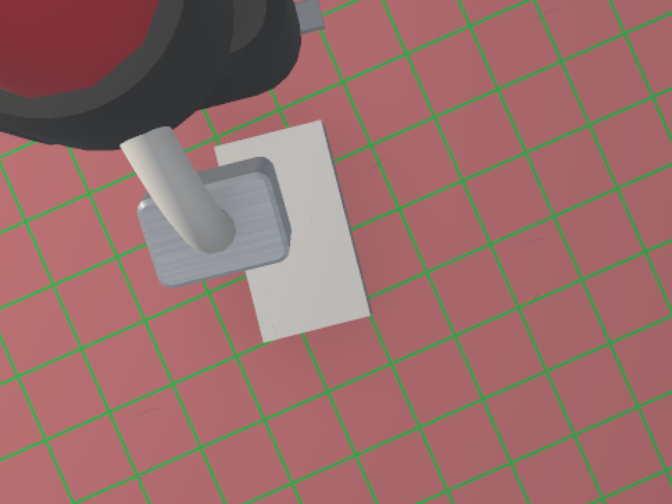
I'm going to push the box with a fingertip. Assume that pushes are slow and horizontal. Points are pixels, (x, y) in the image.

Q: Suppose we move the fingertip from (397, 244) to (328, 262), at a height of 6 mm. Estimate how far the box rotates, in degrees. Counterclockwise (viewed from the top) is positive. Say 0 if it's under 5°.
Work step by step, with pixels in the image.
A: In the image, it goes mostly left.
The center of mass is at (295, 231).
The push's line passes below the center of mass.
Pushing left, below the center of mass, turns it clockwise.
Answer: -19
